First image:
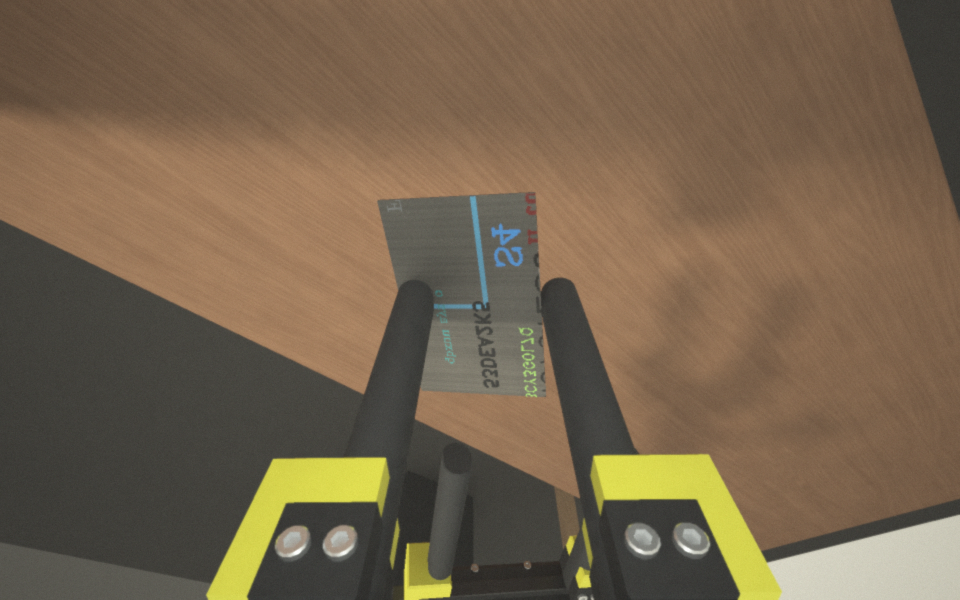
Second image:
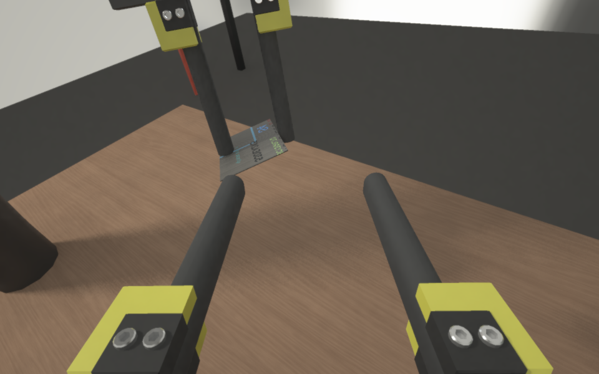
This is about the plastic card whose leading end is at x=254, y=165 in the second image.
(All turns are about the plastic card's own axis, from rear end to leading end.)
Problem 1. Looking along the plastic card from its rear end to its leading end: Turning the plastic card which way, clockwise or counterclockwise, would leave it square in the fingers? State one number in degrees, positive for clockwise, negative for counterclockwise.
-11
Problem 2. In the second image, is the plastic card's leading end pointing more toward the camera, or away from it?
Toward
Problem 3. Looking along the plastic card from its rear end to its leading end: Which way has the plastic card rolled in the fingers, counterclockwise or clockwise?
Clockwise
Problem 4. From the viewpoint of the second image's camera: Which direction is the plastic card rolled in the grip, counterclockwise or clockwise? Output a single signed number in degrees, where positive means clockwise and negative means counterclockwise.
-11
